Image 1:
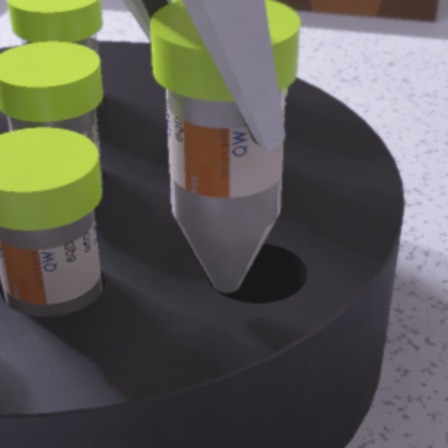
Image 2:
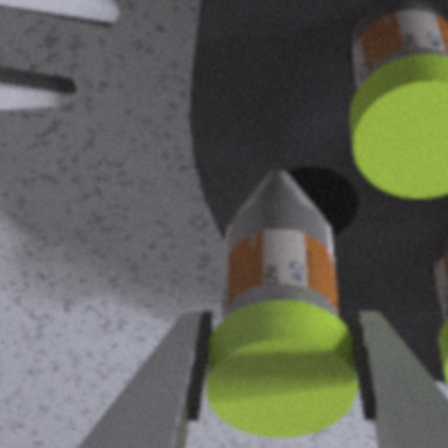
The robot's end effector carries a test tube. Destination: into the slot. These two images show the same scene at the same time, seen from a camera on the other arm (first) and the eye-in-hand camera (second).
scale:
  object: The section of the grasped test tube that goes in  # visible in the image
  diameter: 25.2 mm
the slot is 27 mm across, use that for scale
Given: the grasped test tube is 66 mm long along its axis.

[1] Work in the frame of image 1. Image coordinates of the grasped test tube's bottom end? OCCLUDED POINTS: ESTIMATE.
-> (226, 284)
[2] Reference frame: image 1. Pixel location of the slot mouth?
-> (256, 272)
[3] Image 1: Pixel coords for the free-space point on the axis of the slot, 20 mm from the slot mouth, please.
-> (258, 207)
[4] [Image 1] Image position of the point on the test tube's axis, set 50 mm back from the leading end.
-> (225, 96)
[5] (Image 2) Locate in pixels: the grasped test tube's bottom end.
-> (277, 180)
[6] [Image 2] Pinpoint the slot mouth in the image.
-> (309, 205)
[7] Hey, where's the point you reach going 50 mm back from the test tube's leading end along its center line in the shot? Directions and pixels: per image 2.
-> (280, 328)
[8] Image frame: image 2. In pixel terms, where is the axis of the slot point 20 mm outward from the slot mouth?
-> (311, 256)
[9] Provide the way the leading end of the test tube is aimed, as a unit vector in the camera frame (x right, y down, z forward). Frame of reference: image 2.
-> [0.00, -0.58, 0.81]
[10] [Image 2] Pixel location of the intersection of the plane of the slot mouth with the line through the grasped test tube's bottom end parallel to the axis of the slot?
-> (277, 163)
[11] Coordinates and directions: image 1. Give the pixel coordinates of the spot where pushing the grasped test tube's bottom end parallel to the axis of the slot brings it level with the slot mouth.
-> (226, 306)
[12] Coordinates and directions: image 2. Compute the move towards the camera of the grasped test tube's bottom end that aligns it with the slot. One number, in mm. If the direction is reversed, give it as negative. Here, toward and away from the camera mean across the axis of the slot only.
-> -14.6
